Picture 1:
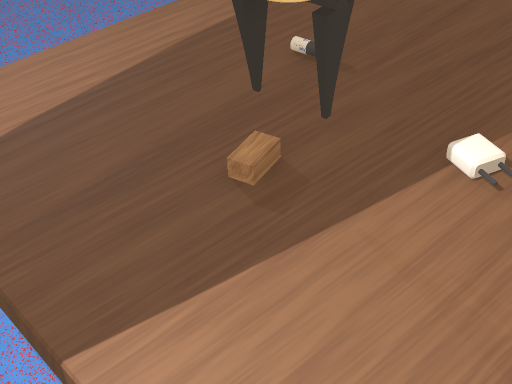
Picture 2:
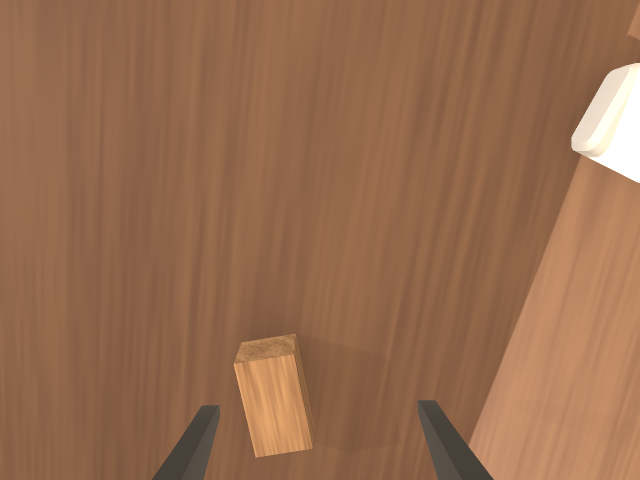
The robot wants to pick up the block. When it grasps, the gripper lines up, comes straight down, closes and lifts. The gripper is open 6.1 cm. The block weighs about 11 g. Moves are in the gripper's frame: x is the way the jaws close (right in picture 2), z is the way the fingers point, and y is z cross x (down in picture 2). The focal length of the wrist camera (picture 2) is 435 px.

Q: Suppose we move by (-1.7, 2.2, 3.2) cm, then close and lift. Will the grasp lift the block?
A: No

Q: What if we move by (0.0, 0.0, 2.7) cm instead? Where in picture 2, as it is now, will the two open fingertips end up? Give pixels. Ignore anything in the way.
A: (235, 365) and (400, 362)
